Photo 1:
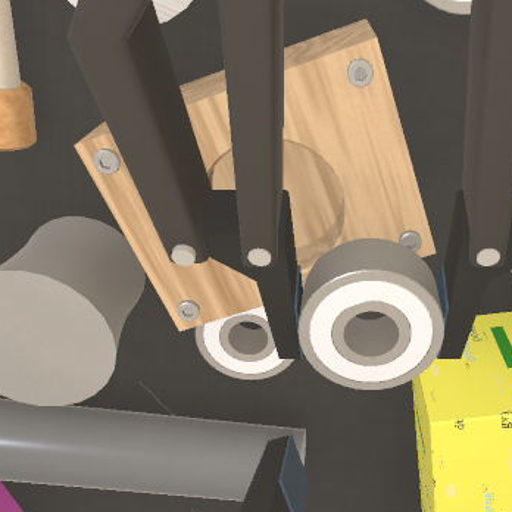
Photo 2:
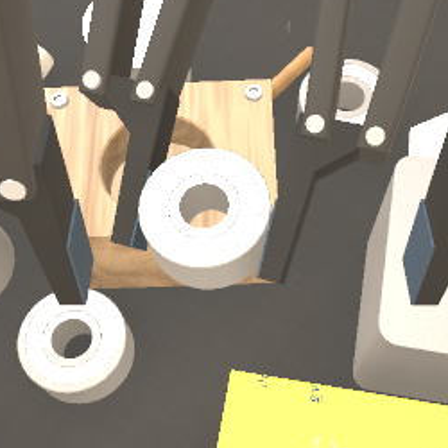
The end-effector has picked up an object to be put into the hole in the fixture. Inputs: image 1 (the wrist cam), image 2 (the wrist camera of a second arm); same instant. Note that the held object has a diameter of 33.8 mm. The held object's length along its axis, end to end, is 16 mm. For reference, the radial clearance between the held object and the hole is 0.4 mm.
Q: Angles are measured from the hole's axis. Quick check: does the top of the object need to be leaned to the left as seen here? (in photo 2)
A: No.
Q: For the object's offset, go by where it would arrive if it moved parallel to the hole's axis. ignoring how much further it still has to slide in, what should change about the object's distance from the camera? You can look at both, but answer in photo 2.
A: make it farther
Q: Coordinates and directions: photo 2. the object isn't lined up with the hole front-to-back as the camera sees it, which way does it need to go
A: back, away from the camera
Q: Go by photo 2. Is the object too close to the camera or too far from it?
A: Too close
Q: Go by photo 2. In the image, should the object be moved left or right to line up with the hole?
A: Left
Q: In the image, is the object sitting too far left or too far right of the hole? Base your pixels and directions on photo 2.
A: Right
